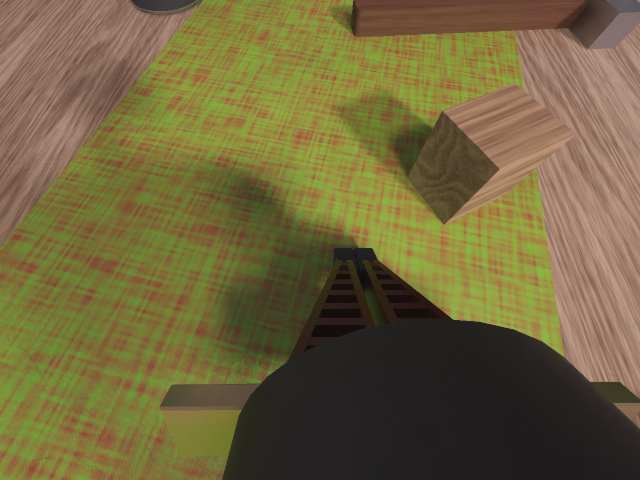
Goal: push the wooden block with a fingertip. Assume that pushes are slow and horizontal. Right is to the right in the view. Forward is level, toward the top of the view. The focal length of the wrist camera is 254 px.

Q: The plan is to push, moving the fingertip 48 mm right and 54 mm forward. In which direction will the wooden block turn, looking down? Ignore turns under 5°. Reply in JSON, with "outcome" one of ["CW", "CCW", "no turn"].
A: {"outcome": "CW"}
